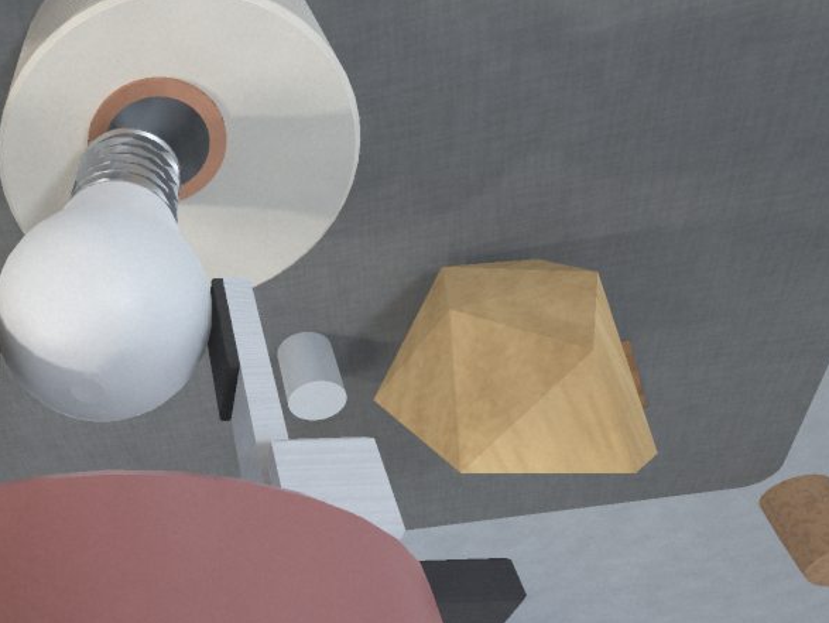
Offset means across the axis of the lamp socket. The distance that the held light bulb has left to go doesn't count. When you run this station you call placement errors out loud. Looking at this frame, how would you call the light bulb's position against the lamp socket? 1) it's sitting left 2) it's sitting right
1
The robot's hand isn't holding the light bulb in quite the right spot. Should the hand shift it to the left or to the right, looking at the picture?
It should shift it to the right.
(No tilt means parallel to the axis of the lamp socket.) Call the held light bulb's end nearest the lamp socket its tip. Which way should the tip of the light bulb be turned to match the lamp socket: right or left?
Left
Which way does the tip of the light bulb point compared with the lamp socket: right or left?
Right
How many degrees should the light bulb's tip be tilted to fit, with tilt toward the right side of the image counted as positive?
-6°
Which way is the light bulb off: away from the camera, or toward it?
away
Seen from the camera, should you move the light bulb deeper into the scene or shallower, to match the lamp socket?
Shallower
